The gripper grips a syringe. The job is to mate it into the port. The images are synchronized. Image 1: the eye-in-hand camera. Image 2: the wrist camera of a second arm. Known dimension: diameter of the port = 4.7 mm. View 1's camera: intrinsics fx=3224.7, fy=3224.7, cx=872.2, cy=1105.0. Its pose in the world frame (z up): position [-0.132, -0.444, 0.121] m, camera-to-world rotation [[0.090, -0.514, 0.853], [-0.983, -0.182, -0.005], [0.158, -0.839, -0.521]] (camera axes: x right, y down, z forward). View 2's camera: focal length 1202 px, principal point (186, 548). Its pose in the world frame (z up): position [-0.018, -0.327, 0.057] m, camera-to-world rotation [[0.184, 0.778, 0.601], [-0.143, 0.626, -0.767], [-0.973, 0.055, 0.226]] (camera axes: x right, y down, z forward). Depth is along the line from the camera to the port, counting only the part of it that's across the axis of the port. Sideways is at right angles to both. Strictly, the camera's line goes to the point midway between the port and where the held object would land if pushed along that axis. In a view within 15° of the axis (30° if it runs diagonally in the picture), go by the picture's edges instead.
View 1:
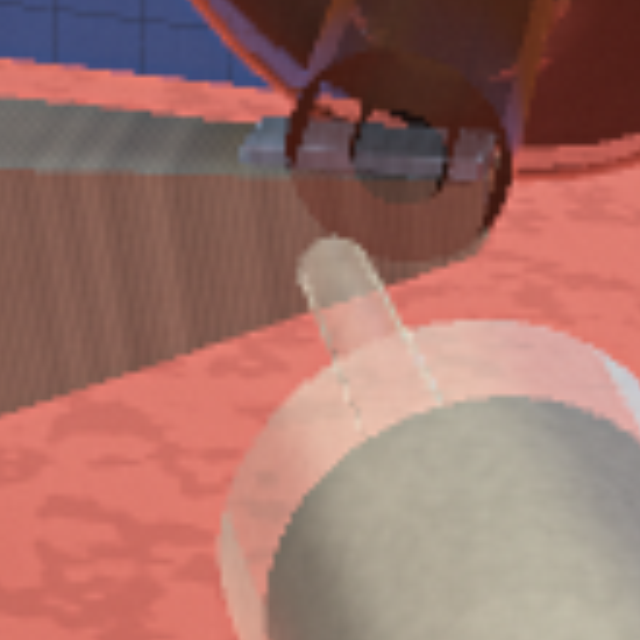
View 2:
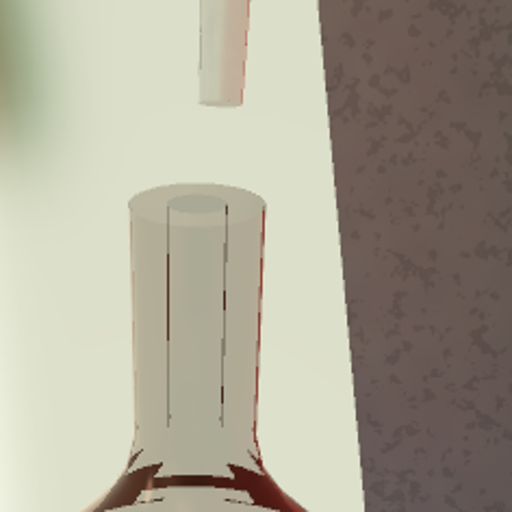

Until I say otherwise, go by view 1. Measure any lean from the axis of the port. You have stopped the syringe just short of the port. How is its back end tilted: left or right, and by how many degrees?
Right, 21°

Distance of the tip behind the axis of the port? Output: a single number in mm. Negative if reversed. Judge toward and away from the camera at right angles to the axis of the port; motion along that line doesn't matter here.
2.2

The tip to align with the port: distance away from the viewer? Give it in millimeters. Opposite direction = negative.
-2.2

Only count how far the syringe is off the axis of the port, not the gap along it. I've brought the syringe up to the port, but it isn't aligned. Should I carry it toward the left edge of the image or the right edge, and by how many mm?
The right edge, 1.4 mm

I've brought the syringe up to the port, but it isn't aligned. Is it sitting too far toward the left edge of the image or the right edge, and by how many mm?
The left edge, 1.4 mm

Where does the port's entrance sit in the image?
(399, 158)

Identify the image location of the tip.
(333, 269)

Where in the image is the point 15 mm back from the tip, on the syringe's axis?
(414, 442)

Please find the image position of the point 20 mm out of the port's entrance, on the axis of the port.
(335, 371)

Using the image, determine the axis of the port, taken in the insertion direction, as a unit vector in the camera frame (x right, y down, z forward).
[0.02, -0.67, 0.74]

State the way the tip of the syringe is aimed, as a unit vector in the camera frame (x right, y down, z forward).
[-0.34, -0.66, 0.67]

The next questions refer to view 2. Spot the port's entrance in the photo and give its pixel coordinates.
(197, 203)

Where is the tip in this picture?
(220, 103)

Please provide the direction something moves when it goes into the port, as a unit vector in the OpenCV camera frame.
[0.00, 0.83, 0.56]

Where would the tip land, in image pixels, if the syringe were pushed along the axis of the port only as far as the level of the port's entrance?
(218, 212)

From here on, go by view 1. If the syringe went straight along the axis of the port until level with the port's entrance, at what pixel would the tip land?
(358, 189)
